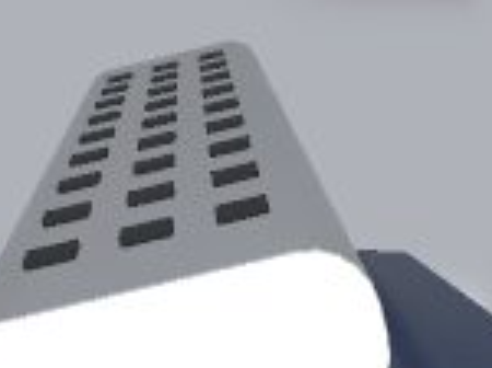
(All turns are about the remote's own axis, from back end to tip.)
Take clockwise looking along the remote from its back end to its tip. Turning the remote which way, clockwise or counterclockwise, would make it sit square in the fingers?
clockwise
